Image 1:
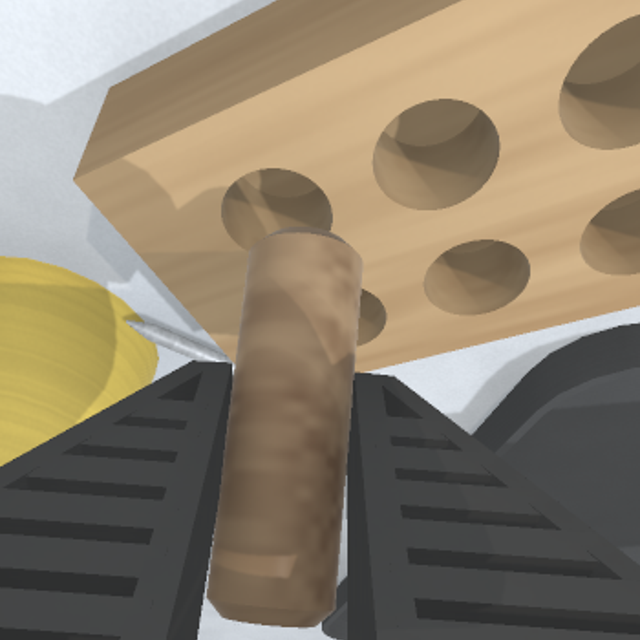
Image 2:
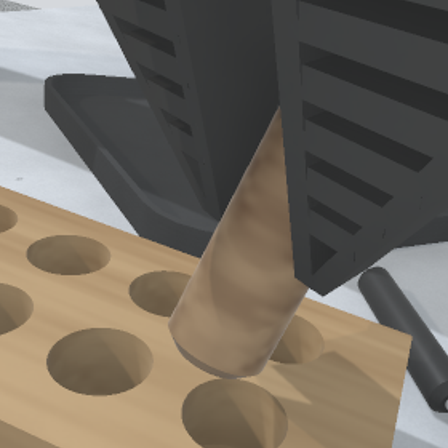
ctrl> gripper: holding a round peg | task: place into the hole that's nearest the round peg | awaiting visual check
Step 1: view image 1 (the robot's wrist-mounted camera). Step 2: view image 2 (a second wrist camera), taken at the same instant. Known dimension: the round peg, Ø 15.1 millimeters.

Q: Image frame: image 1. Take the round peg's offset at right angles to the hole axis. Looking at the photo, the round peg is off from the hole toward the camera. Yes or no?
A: Yes
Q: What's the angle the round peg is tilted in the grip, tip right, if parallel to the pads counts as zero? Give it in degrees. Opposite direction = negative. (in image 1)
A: 2
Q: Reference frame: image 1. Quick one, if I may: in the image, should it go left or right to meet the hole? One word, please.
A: left
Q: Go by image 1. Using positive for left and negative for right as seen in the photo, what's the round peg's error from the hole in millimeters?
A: -4.5 mm
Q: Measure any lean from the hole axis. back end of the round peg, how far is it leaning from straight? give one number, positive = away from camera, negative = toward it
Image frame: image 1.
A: +21°
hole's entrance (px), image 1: [276, 217]
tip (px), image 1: [307, 248]
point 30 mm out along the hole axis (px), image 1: [257, 385]
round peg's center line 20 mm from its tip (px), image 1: [292, 394]
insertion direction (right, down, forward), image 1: [0.06, -0.84, 0.55]
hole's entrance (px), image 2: [235, 415]
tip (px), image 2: [210, 354]
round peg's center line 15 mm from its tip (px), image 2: [259, 265]
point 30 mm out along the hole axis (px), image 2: [277, 240]
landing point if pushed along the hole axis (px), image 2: [200, 403]
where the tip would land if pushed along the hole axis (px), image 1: [310, 202]
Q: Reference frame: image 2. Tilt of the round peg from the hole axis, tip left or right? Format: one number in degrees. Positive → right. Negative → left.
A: -15
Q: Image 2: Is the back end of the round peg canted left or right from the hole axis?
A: right
